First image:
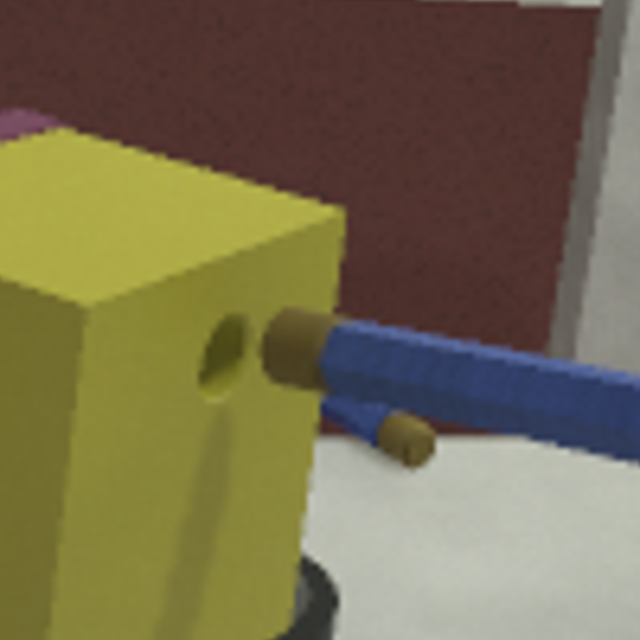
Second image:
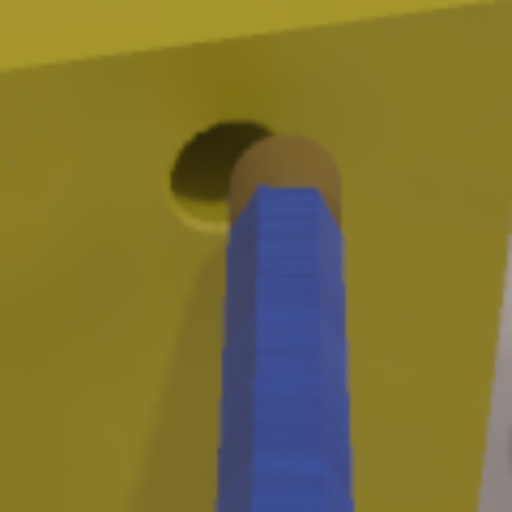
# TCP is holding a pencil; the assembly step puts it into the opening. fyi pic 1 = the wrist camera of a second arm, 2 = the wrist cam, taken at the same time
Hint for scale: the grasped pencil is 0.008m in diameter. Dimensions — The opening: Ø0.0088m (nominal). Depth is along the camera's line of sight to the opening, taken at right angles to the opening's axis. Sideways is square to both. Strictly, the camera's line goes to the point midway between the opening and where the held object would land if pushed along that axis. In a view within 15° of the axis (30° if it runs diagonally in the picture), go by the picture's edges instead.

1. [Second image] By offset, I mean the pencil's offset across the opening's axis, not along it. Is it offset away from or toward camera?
Toward
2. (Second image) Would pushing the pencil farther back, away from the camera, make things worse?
No
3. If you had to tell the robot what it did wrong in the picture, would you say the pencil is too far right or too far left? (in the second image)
I'd say it's too far right.
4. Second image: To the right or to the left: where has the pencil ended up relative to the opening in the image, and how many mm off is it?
To the right, 3.6 mm
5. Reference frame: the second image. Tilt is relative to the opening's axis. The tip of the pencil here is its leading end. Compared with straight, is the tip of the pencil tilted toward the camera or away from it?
The tip is tilted 15° away from the camera.
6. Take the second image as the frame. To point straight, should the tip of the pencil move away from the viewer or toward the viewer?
toward
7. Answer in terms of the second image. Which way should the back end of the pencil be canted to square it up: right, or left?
It should be canted right.
